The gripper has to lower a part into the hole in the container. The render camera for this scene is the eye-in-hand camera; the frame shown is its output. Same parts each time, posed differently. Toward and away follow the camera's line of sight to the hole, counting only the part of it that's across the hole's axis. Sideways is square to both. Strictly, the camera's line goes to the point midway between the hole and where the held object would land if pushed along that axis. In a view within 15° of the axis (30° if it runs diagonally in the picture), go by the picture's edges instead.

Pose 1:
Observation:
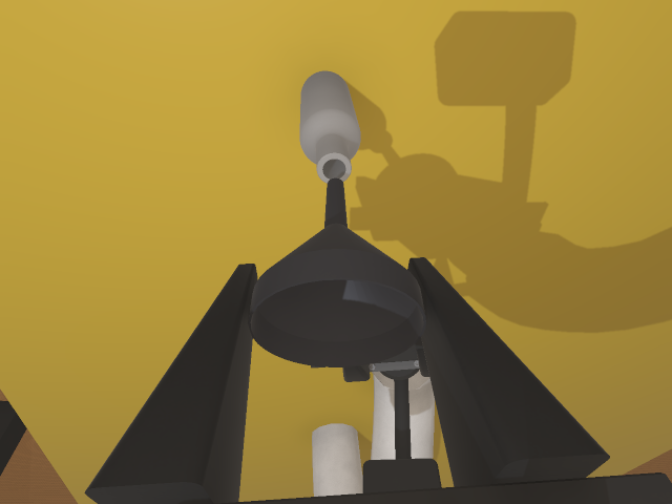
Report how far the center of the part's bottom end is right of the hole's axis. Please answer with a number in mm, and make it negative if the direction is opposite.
0
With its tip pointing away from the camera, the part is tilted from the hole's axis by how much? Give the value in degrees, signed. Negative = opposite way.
-8

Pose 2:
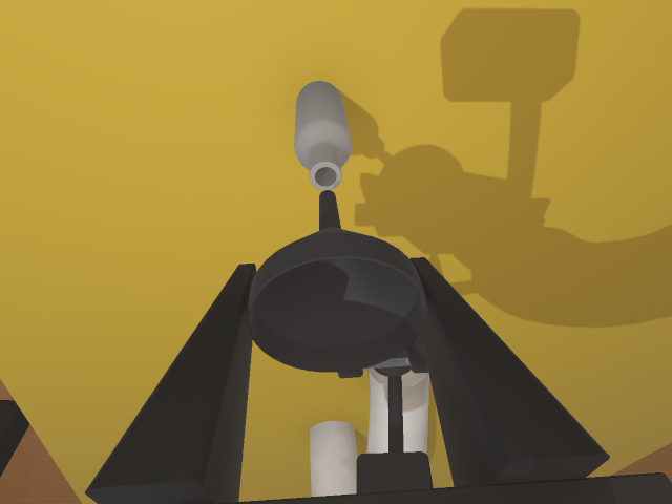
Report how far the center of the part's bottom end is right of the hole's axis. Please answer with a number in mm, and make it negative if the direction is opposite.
0
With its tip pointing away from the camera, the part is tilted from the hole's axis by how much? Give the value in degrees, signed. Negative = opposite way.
0

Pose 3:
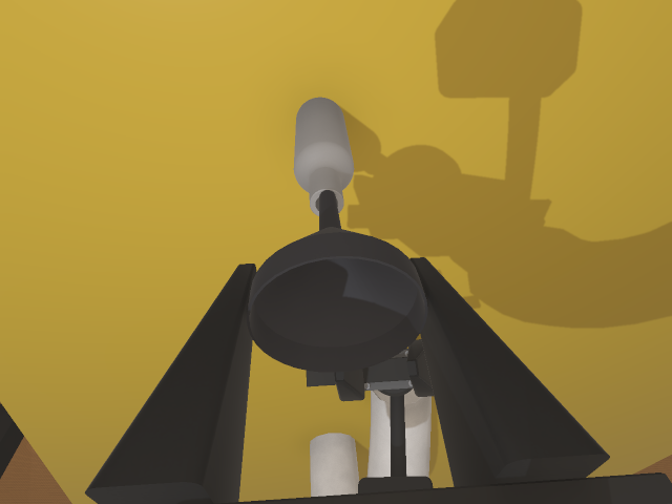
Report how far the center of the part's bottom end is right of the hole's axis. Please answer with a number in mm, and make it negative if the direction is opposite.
+1
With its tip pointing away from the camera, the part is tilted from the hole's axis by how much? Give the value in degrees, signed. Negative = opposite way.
0

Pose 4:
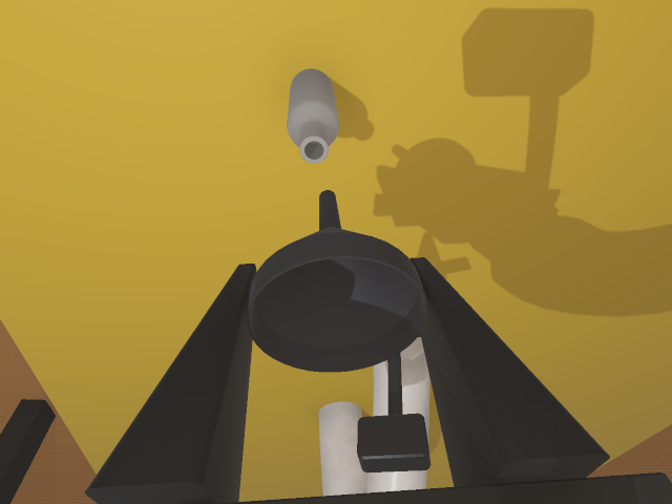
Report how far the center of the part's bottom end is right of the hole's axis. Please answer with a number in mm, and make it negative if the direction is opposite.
+5
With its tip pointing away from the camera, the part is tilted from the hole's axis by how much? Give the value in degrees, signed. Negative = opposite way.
0

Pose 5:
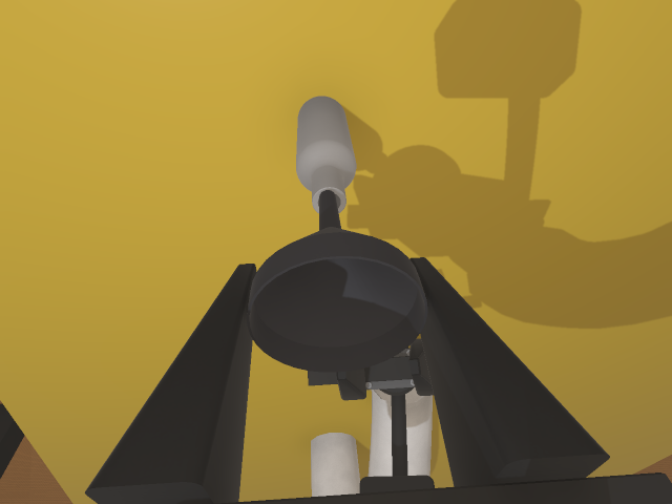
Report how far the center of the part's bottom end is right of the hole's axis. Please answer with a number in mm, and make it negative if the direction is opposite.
-1
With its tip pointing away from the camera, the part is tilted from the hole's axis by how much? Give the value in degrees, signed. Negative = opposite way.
0

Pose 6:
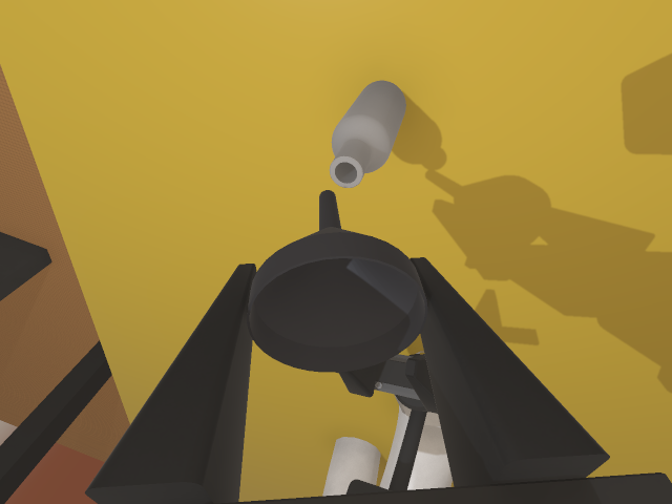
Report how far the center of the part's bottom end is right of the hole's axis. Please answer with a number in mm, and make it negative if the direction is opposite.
-2

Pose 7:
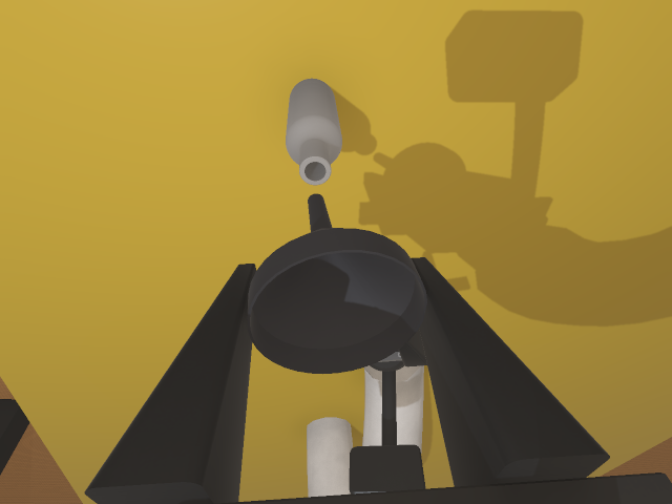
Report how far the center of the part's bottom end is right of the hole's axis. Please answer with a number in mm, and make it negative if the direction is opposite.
0
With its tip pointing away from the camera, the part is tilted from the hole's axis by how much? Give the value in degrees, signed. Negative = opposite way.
+2
